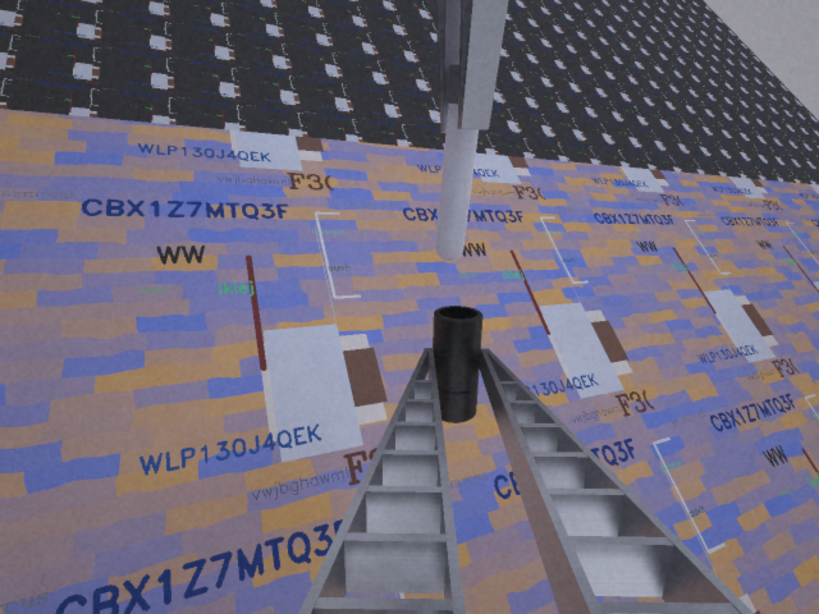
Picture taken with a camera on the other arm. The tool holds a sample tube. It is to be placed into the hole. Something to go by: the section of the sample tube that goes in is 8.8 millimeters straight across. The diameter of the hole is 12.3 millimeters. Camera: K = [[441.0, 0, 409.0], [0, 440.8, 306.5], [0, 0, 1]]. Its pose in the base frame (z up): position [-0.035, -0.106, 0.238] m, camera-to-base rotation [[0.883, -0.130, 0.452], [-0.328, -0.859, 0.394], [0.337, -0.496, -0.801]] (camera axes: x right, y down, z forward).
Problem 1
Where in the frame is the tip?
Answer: [448, 260]
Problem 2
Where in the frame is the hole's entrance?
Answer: [458, 312]
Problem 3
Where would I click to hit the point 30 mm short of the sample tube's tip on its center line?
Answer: [459, 159]
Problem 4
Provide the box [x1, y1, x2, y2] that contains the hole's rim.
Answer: [439, 307, 477, 318]
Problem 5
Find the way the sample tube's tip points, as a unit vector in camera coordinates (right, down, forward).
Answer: [-0.07, 0.89, 0.44]
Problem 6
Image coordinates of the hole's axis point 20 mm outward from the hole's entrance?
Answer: [461, 251]
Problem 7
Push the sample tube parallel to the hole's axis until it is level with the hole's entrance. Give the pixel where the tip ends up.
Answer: [445, 313]
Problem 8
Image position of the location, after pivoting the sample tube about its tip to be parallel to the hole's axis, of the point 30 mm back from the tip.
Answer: [452, 158]
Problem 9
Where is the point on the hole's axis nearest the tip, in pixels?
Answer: [460, 259]
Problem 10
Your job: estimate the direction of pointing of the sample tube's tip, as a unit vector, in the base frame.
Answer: [0.03, -0.57, -0.82]
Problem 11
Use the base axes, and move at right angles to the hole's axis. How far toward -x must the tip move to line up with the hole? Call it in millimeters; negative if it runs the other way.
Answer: -4.3
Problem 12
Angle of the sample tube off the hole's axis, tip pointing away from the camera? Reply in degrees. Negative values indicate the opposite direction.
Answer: +8
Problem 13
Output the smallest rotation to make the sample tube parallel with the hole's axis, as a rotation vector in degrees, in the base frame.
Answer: [-9, 1, -1]
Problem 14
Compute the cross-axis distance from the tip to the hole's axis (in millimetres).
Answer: 4.4 mm
